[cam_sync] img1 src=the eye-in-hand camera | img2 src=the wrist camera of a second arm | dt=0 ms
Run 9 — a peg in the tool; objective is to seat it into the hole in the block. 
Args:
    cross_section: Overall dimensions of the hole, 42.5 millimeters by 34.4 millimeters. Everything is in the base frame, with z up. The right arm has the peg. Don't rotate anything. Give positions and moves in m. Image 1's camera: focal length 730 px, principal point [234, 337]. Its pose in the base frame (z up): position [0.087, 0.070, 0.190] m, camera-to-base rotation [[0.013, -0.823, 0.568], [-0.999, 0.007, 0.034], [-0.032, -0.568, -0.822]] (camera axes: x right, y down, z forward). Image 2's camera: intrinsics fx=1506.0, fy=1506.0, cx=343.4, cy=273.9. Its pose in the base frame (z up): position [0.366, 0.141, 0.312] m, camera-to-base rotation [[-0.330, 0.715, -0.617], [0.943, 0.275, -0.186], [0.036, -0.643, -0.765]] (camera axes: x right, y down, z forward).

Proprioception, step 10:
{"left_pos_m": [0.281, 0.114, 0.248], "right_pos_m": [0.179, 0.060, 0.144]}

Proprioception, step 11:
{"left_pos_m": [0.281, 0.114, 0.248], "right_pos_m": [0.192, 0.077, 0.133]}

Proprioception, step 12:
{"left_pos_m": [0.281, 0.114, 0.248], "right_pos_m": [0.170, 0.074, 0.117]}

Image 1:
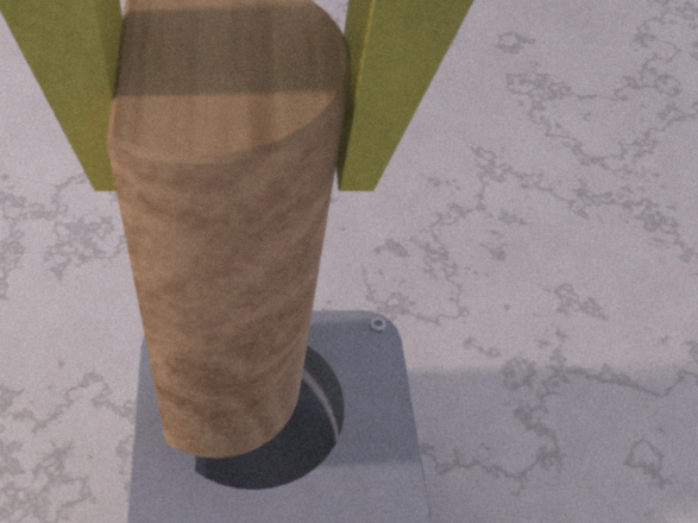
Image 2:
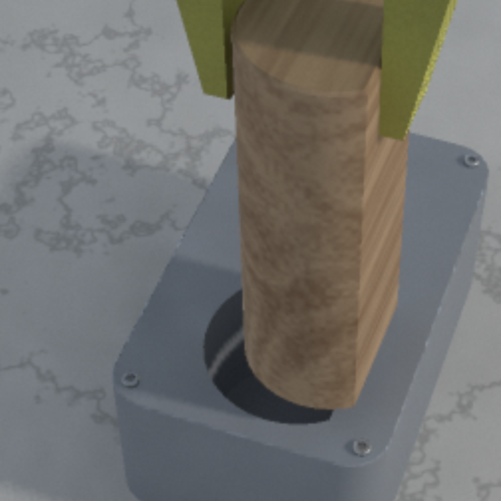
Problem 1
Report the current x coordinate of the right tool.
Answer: 0.170 m

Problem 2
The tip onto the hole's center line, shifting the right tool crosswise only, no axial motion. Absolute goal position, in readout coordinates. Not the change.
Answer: [0.168, 0.066, 0.117]

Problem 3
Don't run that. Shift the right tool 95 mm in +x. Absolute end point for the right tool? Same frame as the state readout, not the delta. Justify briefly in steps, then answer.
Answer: Now at [0.170, 0.074, 0.117]
Move by [0.095, 0.000, 0.000]
x: 0.170 + 0.095 = 0.265
y: 0.074 + 0.000 = 0.074
z: 0.117 + 0.000 = 0.117
Answer: [0.265, 0.074, 0.117]

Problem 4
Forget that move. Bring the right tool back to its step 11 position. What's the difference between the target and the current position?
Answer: [0.022, 0.003, 0.016]
